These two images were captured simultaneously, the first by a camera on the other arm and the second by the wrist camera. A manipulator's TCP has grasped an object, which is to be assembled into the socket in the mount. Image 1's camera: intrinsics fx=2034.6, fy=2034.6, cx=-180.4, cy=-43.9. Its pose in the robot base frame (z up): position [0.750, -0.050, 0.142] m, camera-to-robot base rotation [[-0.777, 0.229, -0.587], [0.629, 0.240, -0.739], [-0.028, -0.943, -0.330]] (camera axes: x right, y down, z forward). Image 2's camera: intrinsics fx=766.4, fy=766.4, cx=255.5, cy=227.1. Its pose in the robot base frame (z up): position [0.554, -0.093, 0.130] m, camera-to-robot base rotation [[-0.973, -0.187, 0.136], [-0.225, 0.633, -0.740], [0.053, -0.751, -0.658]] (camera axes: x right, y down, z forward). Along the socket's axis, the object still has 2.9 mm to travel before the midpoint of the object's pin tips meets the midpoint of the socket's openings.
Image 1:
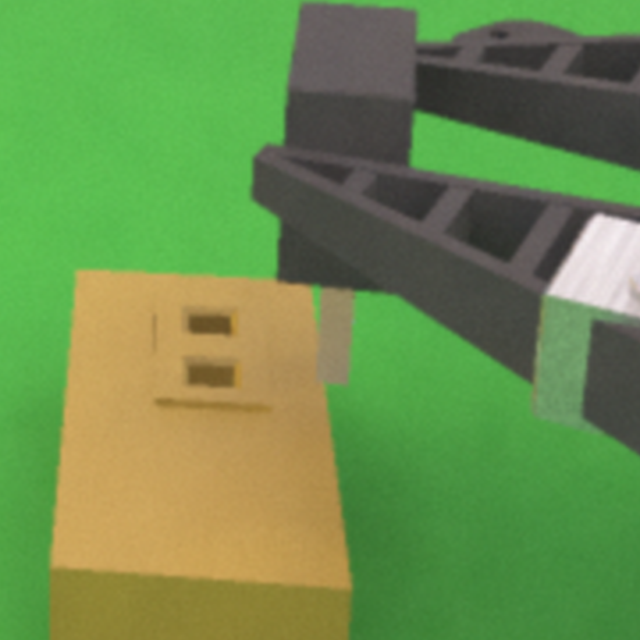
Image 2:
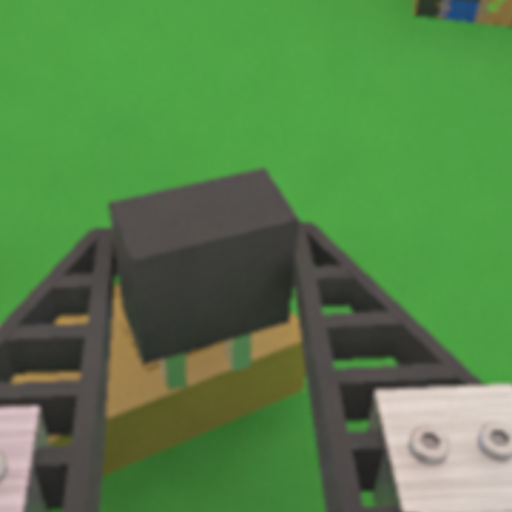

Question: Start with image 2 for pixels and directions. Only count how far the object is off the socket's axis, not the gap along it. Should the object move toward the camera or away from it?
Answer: away
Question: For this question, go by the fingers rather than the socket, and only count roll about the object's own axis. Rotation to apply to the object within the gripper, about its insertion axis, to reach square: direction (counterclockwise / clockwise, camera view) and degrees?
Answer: clockwise, 17.7°
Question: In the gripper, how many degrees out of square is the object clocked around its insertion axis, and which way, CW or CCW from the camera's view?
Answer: 17.7° CCW
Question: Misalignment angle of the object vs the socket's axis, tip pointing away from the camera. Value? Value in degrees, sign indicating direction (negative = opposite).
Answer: 0.6
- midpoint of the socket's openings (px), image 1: (210,345)
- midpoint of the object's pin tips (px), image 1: (335,347)
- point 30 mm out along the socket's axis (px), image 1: (220,114)
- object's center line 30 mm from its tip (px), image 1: (350,112)
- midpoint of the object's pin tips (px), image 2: (206,370)
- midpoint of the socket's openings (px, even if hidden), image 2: (193,321)
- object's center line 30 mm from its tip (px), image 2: (203,248)
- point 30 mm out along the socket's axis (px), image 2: (192,202)
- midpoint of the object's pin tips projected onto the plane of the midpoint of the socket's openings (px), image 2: (206,380)
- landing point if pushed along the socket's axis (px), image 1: (333,369)
